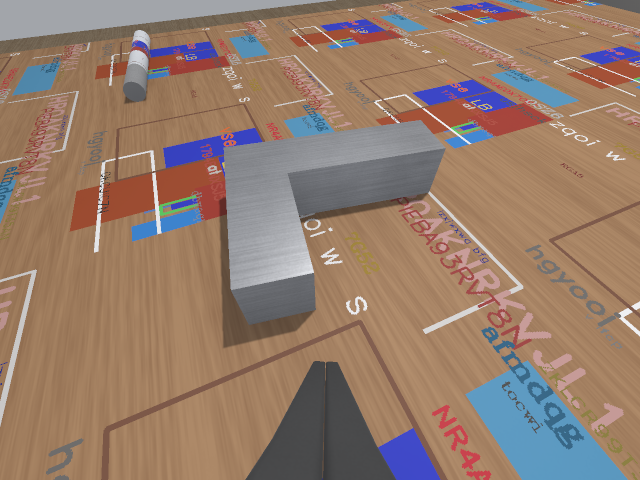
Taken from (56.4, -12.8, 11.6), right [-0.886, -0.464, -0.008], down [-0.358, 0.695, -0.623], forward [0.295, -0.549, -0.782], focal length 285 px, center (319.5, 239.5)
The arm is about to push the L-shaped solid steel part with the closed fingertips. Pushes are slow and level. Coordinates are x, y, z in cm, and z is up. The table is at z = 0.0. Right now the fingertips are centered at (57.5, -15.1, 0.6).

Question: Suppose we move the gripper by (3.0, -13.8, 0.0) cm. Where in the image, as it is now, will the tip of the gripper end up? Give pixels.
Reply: (379, 150)

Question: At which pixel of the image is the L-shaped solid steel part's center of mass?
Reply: (314, 192)

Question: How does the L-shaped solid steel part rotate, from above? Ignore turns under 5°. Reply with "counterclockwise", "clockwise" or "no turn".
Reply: counterclockwise

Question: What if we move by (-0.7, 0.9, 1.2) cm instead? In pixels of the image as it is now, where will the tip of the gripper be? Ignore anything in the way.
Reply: (332, 405)

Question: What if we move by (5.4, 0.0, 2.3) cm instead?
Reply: (188, 282)

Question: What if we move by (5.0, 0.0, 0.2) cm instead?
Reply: (215, 313)
